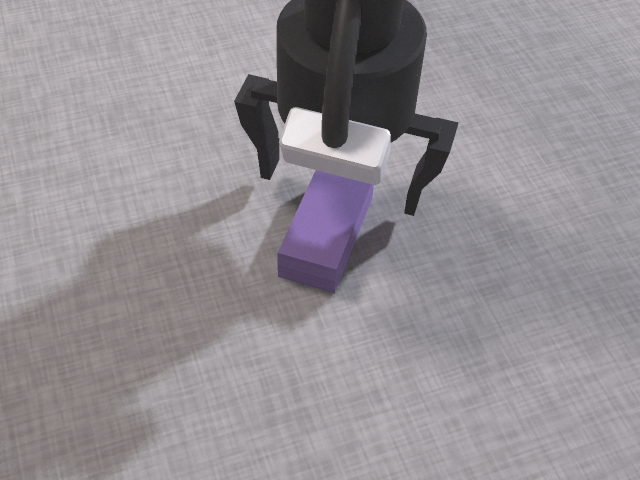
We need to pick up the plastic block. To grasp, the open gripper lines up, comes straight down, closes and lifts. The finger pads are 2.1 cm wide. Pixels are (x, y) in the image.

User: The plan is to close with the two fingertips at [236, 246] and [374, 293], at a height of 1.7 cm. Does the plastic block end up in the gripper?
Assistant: Yes
